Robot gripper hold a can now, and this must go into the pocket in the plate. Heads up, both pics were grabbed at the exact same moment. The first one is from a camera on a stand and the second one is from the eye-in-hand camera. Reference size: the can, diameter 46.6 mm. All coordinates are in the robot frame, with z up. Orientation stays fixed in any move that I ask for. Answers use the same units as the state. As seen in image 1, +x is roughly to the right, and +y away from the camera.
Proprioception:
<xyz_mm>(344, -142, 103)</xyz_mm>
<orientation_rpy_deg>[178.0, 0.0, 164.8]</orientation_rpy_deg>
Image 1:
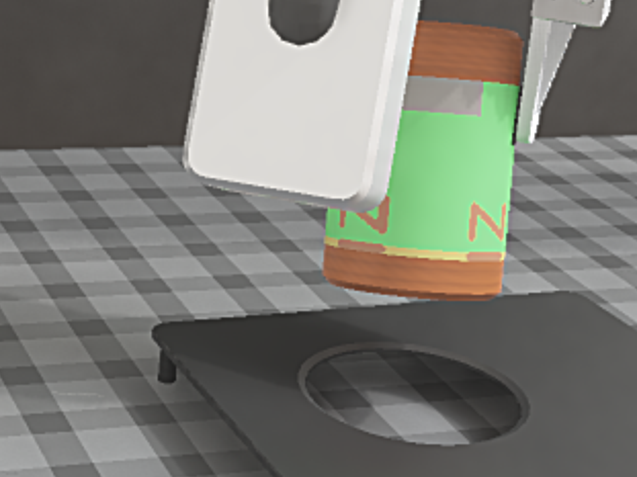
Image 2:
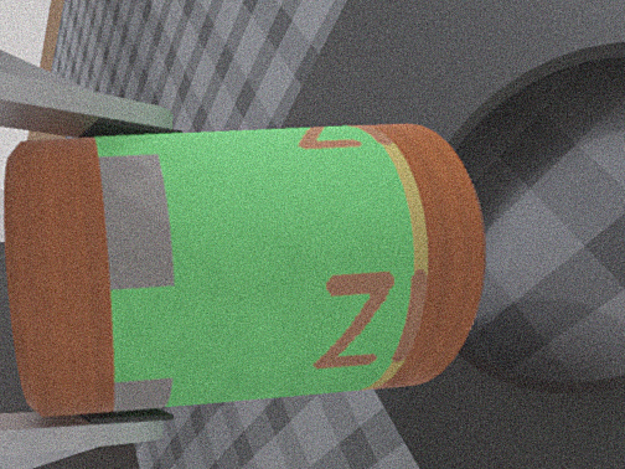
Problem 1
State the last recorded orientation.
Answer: [178.0, 0.0, 164.8]
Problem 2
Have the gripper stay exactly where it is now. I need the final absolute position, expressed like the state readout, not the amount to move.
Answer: (344, -142, 103)
